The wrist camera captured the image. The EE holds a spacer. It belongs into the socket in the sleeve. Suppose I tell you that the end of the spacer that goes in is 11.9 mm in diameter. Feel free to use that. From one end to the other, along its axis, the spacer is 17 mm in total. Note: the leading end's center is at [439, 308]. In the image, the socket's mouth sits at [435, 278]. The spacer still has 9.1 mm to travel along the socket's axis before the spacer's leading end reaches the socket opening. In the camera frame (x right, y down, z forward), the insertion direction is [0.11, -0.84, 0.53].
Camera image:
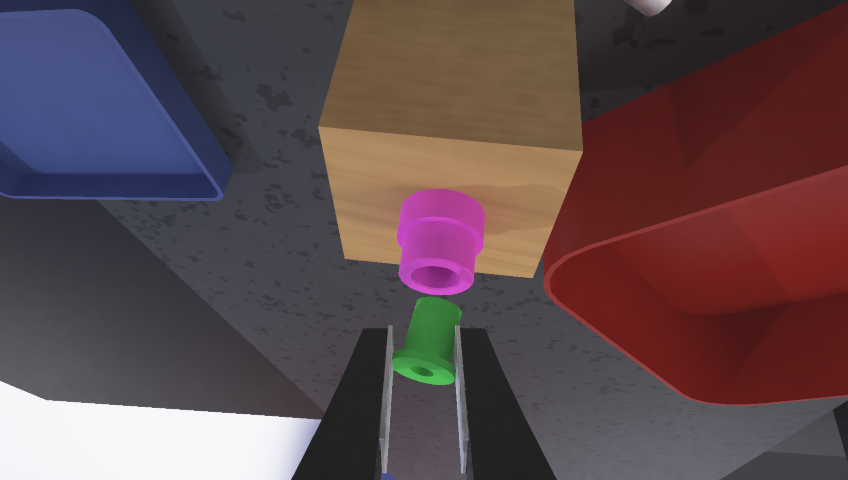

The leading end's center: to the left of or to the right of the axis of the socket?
right
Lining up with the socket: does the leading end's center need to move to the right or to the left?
left
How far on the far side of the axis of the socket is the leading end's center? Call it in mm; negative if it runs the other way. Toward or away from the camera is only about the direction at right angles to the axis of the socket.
-1.2
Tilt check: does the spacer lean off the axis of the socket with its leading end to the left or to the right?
right
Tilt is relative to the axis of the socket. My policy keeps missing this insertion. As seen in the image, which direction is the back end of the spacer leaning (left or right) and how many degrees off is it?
Left, 8 degrees
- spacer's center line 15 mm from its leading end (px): [424, 363]
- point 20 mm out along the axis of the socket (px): [428, 349]
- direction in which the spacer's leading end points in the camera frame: [0.25, -0.82, 0.52]
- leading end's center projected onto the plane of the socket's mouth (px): [442, 277]
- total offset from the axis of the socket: 2.0 mm
